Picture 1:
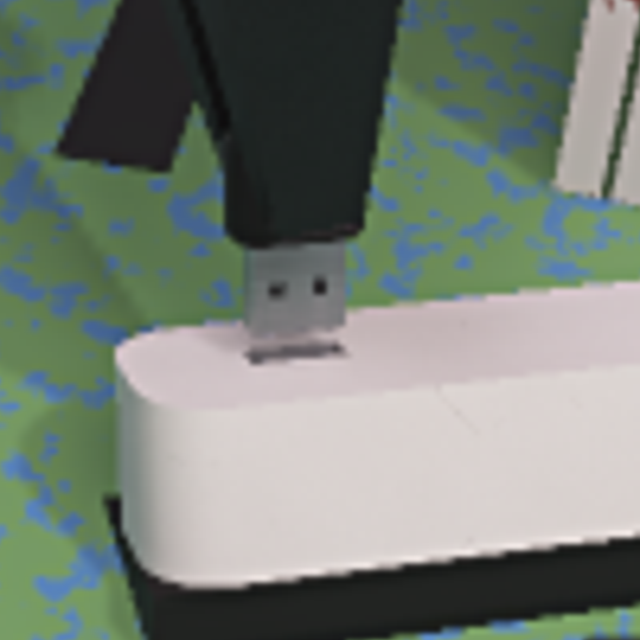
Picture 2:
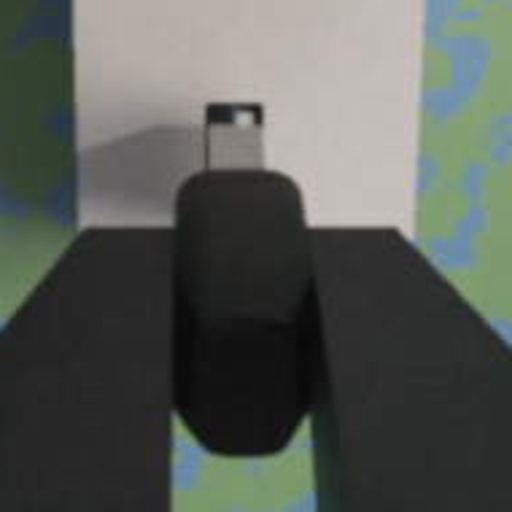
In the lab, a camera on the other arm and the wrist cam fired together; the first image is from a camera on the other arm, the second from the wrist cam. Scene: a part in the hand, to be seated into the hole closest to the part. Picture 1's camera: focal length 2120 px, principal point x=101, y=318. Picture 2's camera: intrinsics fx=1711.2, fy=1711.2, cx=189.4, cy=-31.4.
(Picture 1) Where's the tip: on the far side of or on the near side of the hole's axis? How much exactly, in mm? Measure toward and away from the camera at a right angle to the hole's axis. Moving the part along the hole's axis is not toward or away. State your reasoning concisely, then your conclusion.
Picture 1: tip at x=293, y=326, hole at x=295, y=352
Picture 2: tip at x=234, y=189, hole at x=233, y=168
Let g be the gap along the axis, d the offset away from picture 1's camera, and s the offset to the right in picture 1
s ≈ -0.2 mm
In picture 1 it looks 3.2 mm out along the axis: 0.94 g + 0.35 d = 3.2
In picture 2 it looks 0.0 mm across the axis (right is positive): -0.94 d + 0.33 s = 0.0
Solving: g = 3.4 mm, d = -0.1 mm
Answer: 0.1 mm to the near side
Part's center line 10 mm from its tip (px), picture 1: x=293, y=249
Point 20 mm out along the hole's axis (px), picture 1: x=294, y=198
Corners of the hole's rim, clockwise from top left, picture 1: x=241, y=351, x=337, y=341, x=350, y=354, x=252, y=364
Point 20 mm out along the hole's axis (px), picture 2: x=240, y=287
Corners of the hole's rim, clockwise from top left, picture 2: x=204, y=101, x=263, y=101, x=261, y=233, x=204, y=233
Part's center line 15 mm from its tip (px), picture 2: x=239, y=280
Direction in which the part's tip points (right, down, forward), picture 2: [0.00, -0.34, 0.94]
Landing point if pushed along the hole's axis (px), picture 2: x=233, y=170
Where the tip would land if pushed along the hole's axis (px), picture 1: x=294, y=353
